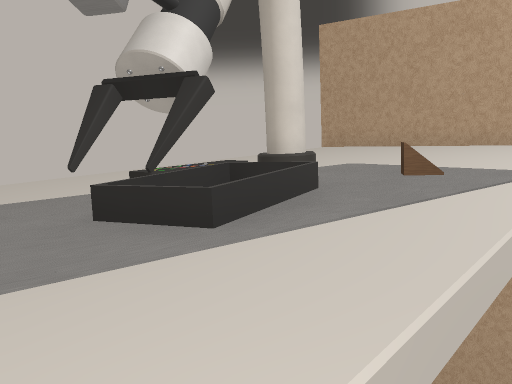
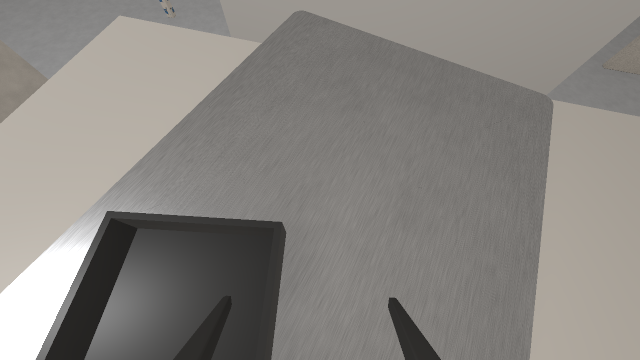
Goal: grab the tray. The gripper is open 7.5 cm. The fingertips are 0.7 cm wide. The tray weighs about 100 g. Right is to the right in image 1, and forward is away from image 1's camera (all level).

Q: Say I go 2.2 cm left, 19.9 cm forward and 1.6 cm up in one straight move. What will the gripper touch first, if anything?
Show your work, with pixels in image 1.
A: Path of the gripper's tip: (107, 170) to (137, 142)
Height above the table: 3.2 cm to 4.9 cm
Nothing is in the way.
Answer: Nothing
